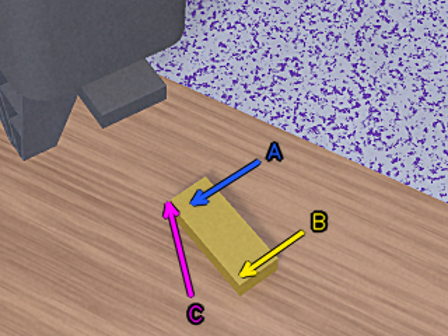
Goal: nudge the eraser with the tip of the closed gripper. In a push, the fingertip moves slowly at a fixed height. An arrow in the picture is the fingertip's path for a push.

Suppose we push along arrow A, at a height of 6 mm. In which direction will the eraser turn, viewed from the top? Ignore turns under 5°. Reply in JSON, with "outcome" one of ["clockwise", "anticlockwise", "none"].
{"outcome": "anticlockwise"}
